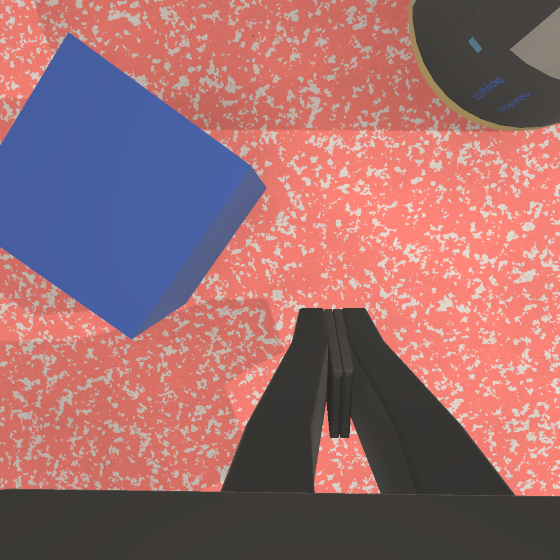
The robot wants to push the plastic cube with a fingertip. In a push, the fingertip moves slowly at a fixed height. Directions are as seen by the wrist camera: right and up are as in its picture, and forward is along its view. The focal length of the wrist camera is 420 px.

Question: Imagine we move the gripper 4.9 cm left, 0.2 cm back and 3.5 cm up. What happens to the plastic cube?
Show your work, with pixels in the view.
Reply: The push goes from (331, 338) to (160, 214).
In the view, it goes mostly left.
The center of mass is at (140, 199).
The push's line passes through the center of mass.
Pushing left, through the center of mass, slides it with almost no turn.
Answer: It slides along with almost no turn.
